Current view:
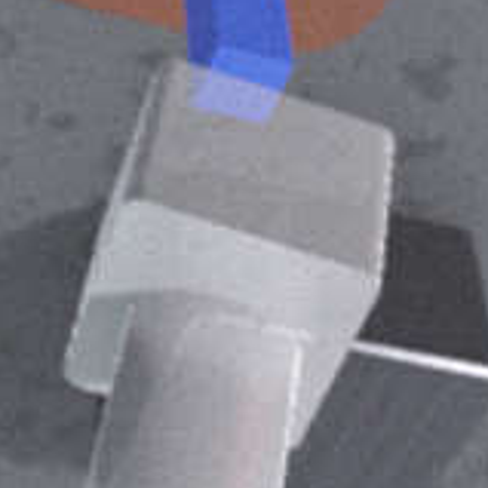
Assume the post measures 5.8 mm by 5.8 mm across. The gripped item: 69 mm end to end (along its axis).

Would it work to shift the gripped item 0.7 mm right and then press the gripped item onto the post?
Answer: Not yet. Tilt the gripped item's tail end 10 degrees right and 6 degrees farther from the camera, pivoting on its leading end. Turn it 2 degrees clockwise, as seen from its tail end. Then make that move, and push it straight on.

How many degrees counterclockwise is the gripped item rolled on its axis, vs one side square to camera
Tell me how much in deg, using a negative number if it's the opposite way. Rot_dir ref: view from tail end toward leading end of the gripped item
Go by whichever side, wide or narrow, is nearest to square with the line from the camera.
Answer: -10

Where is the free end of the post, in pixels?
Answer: (242, 85)

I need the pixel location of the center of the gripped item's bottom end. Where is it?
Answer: (242, 184)

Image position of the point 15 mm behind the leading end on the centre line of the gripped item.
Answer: (215, 327)

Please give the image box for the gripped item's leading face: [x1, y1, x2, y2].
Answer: [98, 51, 399, 303]

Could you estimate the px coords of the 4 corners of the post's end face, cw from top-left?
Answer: (218, 45), (293, 63), (264, 123), (192, 106)

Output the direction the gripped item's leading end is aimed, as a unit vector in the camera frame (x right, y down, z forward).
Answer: [0.17, -0.71, 0.68]

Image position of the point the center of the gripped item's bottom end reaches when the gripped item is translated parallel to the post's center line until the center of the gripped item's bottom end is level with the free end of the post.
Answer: (232, 86)

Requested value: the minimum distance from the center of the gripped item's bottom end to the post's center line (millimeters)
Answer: 0.7
